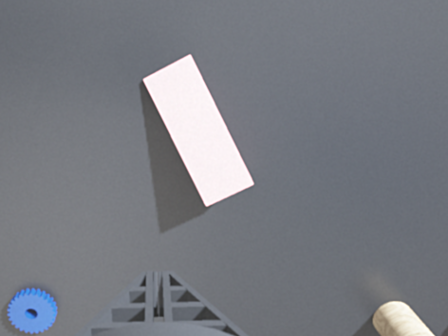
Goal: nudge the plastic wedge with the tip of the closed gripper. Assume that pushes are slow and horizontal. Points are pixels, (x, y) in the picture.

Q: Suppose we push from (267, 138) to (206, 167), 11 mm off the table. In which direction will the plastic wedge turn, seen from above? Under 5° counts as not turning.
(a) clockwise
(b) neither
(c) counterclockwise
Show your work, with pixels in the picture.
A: In the picture, it goes mostly left.
The center of mass is at (205, 145).
The push's line passes below the center of mass.
Pushing left, below the center of mass, turns it clockwise.
Answer: a
